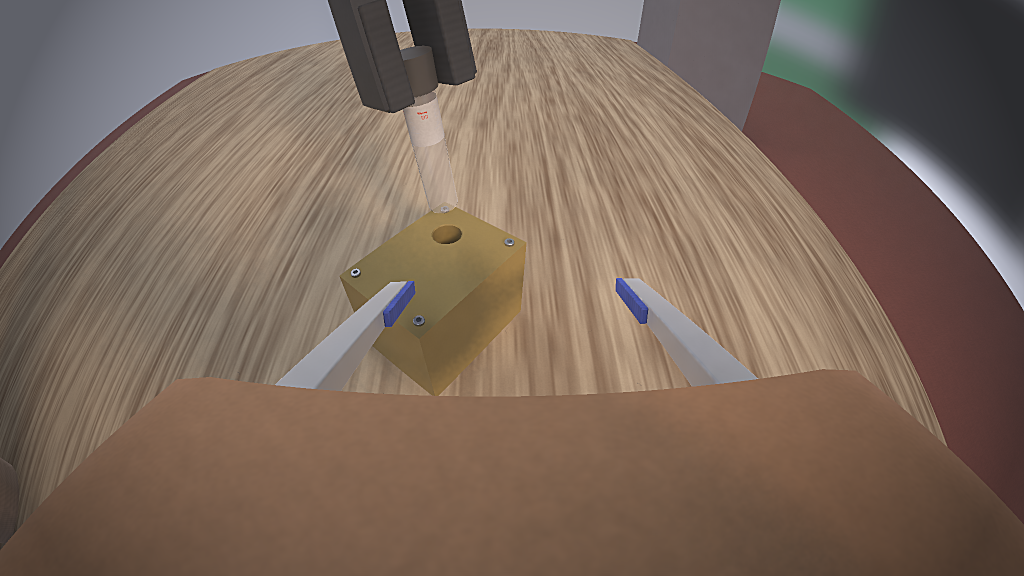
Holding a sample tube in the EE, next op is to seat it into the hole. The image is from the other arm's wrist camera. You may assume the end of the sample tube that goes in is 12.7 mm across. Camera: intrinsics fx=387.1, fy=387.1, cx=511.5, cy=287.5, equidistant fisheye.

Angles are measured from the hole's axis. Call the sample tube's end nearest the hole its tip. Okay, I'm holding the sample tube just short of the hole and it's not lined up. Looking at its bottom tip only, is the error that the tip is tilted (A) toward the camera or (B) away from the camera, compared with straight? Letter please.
B

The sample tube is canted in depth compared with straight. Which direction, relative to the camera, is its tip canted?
Away from the camera

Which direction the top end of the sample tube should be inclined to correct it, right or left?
It should be inclined to the right.

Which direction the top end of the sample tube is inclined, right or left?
It is inclined to the left.

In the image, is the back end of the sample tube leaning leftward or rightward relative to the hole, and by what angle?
Leftward, 6.7°
